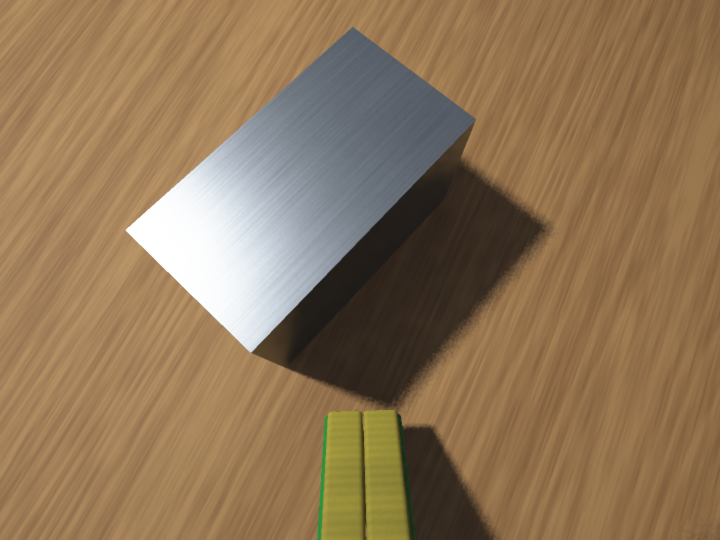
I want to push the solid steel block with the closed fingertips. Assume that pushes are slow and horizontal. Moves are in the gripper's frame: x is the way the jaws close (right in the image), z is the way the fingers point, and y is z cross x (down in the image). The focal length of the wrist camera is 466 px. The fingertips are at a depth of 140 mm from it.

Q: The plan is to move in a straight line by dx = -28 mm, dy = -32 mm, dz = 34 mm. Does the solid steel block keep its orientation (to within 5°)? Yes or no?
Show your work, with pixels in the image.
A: The push goes from (363, 435) to (275, 286).
In the image, it goes mostly up.
The center of mass is at (316, 211). Projected to the push's height, it's at (320, 229).
The push's line passes left of the center of mass.
Pushing up, left of the center of mass, turns it clockwise.
Answer: No

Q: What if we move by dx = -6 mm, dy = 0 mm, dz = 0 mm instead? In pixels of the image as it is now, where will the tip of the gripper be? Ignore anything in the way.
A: (342, 436)
